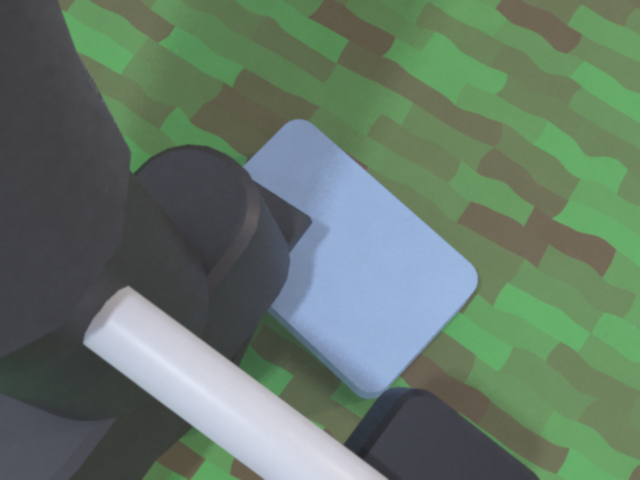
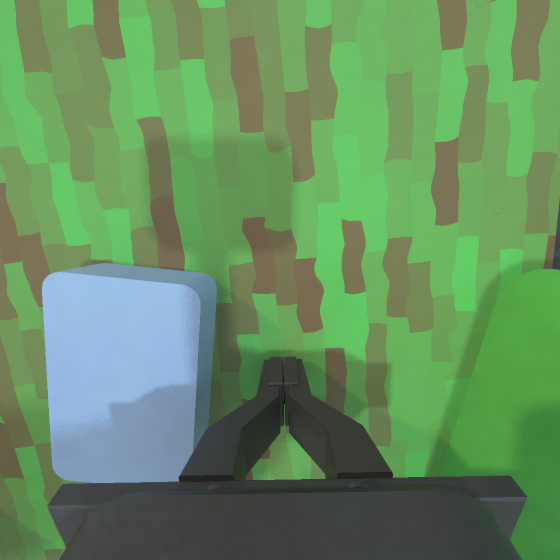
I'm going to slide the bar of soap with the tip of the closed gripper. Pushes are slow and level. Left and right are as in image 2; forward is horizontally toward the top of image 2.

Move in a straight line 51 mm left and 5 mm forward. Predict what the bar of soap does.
It slides along with almost no turn.

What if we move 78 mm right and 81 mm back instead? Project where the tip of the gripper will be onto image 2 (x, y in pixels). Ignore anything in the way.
(432, 520)

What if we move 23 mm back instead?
(283, 420)

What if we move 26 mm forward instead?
(283, 323)
